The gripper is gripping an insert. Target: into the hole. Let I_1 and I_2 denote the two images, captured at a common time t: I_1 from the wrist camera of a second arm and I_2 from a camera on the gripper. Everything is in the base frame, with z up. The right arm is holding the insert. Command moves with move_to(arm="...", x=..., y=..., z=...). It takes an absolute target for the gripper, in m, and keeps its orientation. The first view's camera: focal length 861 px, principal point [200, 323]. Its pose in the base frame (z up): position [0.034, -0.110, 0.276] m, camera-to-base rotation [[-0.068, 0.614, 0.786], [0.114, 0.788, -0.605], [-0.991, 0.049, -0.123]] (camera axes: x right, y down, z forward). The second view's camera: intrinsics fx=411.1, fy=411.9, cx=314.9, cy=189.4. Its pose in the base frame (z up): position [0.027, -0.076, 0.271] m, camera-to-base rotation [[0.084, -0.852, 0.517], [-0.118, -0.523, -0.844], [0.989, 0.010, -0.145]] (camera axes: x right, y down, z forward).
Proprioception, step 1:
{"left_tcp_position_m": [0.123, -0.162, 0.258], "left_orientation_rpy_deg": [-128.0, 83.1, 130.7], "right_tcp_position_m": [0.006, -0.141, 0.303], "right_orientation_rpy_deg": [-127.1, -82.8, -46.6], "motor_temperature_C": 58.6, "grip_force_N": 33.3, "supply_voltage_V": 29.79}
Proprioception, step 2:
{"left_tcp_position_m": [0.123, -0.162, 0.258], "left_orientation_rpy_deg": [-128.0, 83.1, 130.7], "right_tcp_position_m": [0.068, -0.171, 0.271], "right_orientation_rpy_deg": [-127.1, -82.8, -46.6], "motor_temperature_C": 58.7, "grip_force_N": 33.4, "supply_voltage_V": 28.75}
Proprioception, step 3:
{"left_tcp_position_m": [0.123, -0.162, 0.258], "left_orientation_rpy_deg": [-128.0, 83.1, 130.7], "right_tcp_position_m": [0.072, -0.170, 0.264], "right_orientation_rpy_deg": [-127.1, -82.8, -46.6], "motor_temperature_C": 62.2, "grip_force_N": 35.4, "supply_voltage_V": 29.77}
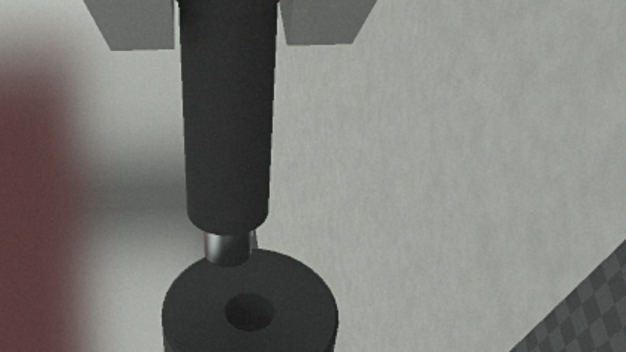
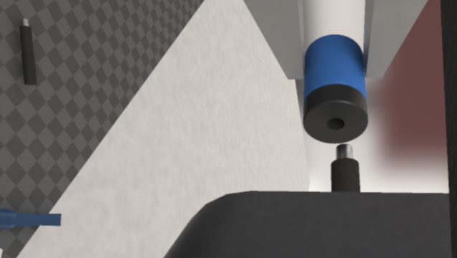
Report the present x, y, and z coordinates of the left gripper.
[0.123, -0.162, 0.258]
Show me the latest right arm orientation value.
[-127.1, -82.8, -46.6]
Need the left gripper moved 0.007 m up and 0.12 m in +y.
move_to(arm="left", x=0.123, y=-0.042, z=0.265)
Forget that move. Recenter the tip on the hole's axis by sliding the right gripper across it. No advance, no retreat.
move_to(arm="right", x=0.072, y=-0.167, z=0.262)
